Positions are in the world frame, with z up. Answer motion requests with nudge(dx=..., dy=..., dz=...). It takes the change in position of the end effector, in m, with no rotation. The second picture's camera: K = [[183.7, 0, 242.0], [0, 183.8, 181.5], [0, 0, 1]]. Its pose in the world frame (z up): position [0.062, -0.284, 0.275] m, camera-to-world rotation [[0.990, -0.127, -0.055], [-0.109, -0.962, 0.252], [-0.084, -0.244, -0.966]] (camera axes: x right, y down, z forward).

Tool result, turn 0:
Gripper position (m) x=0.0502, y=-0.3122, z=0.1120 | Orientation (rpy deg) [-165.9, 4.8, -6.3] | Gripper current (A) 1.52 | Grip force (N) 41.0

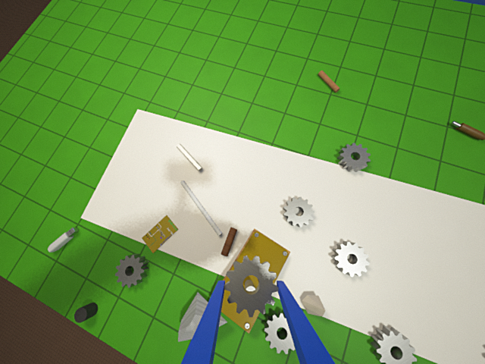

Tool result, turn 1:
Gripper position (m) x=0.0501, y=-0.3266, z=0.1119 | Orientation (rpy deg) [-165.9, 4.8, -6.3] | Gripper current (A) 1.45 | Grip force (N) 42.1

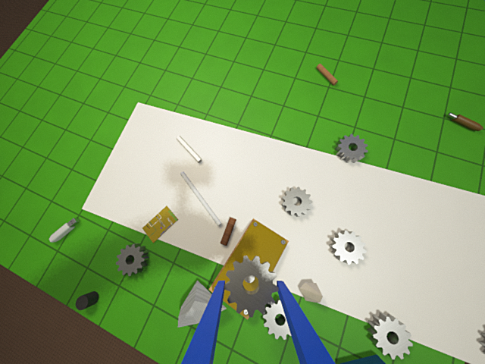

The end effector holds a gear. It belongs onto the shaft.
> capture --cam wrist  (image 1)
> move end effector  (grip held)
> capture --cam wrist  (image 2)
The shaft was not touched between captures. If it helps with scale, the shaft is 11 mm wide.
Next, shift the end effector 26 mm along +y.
nudge(dx=0.0000, dy=0.0260, dz=0.0000)
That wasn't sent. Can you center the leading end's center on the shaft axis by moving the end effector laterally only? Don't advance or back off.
nudge(dx=0.0002, dy=0.0007, dz=-0.0001)
